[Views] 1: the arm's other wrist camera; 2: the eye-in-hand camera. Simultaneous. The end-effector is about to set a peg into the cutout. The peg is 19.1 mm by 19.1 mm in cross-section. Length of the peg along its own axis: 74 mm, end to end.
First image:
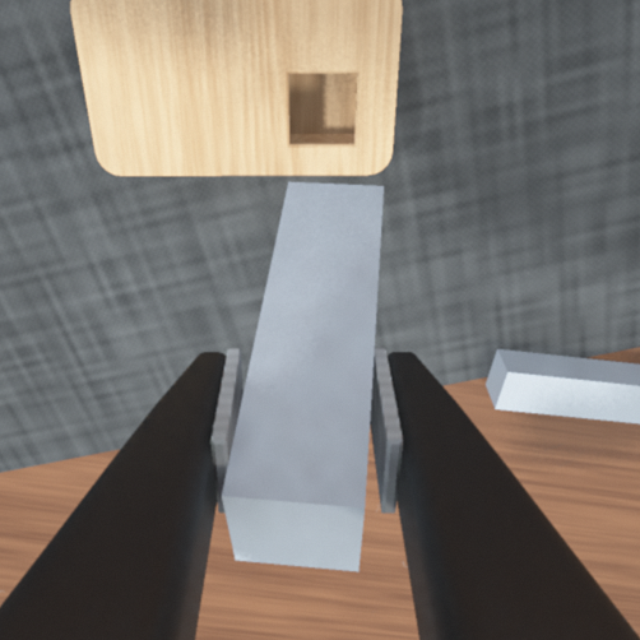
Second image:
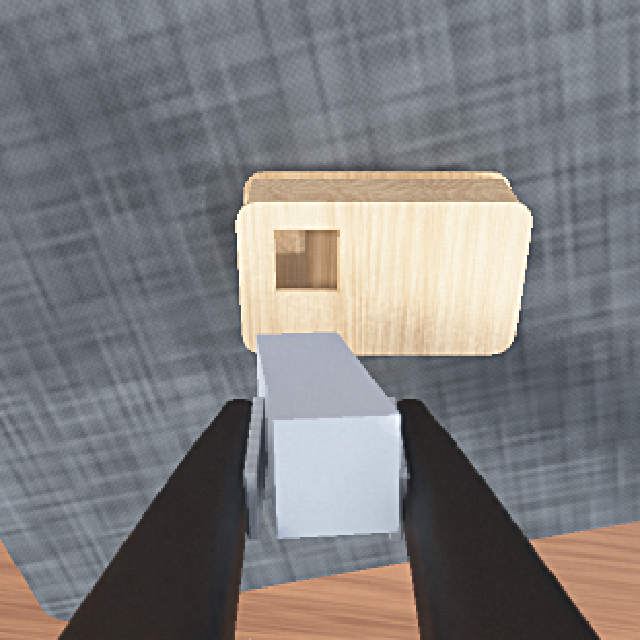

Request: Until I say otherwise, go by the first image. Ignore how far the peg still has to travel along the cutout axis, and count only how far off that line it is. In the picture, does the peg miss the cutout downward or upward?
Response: It misses downward in the picture.
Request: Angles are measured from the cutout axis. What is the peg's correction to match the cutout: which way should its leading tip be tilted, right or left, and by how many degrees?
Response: Left, 6.0 degrees
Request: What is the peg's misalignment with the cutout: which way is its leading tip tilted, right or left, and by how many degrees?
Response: Right, 6.0 degrees
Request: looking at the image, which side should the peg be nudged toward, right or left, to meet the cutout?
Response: left
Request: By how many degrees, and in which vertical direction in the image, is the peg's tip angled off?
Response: 16.0° up
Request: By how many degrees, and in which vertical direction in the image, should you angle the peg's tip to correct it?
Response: 16.0° down
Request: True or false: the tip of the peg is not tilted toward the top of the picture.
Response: False
